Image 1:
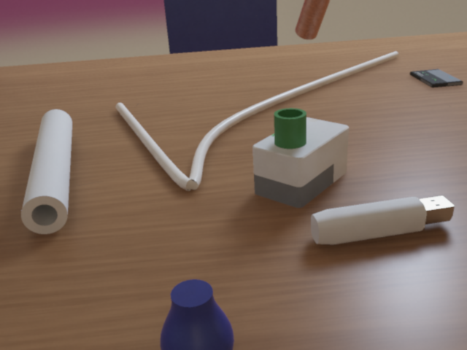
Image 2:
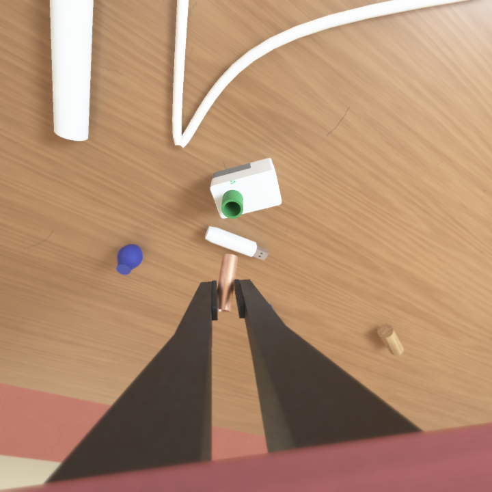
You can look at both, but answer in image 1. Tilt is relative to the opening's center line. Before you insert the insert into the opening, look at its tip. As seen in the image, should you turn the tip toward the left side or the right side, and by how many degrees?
The right side, 15 degrees
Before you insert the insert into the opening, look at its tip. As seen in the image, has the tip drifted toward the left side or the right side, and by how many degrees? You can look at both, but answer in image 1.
The left side, 15 degrees
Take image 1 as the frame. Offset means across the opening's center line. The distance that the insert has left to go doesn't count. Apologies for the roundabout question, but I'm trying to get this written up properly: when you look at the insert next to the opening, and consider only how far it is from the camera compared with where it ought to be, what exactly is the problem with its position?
It's too close to the camera
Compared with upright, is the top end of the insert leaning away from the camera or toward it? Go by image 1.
toward
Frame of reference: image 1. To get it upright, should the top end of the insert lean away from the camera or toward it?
away
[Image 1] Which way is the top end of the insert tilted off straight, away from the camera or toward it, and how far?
Toward the camera, 29 degrees
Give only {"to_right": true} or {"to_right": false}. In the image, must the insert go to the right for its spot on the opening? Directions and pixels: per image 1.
{"to_right": false}
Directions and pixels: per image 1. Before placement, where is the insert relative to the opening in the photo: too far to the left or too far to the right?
It's too far to the right.
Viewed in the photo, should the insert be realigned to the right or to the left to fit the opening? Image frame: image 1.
Left
